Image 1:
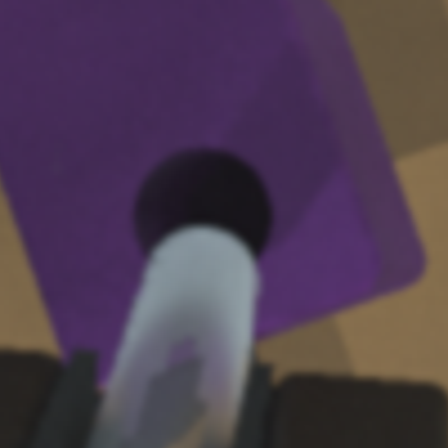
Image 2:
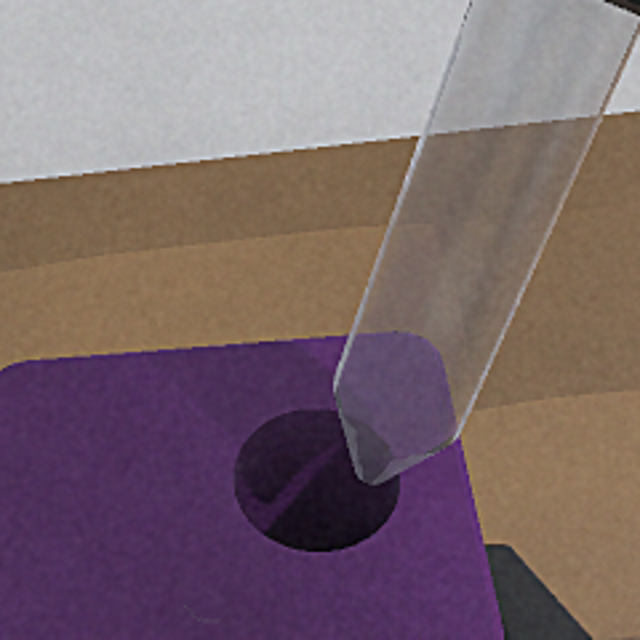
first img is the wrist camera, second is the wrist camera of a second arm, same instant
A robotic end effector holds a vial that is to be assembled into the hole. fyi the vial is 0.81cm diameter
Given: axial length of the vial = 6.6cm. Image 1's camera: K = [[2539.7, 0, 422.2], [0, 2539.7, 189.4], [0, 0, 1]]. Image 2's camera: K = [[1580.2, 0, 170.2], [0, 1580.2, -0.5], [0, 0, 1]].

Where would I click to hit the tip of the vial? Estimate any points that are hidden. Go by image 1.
(206, 261)
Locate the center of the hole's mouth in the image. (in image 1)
(202, 216)
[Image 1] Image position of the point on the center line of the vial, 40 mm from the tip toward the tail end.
(173, 406)
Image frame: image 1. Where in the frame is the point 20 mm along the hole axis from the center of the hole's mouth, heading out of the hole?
(163, 211)
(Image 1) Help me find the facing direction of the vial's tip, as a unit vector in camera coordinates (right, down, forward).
[-0.03, -0.19, 0.98]
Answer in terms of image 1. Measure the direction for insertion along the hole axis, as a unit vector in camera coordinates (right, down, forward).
[0.05, 0.03, 1.00]
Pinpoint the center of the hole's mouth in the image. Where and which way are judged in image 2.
(316, 477)
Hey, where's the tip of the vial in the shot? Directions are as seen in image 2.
(370, 470)
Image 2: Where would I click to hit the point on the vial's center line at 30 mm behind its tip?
(510, 122)
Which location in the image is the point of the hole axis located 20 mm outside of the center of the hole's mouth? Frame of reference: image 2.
(312, 266)
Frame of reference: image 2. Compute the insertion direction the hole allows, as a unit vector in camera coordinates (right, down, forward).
[0.07, 0.78, 0.62]
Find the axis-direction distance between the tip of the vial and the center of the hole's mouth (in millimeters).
1.3 mm
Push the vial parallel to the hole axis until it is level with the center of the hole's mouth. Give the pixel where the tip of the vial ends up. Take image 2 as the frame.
(370, 483)
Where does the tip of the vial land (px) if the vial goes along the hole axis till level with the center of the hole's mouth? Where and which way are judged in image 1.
(208, 261)
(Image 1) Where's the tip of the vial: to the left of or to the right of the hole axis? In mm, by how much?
Right, 0.4 mm
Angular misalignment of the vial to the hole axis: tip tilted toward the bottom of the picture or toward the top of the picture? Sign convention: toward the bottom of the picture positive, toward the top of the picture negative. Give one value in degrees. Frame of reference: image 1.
-12
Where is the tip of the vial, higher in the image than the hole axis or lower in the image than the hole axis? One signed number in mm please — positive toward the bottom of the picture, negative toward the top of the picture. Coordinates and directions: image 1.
3.4
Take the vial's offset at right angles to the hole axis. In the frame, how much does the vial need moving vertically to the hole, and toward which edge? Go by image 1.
3.4 mm, toward the top edge
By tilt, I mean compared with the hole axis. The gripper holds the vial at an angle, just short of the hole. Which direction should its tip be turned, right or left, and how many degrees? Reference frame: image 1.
Right, 5 degrees
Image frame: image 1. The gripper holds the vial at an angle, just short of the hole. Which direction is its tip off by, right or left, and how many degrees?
Left, 5 degrees
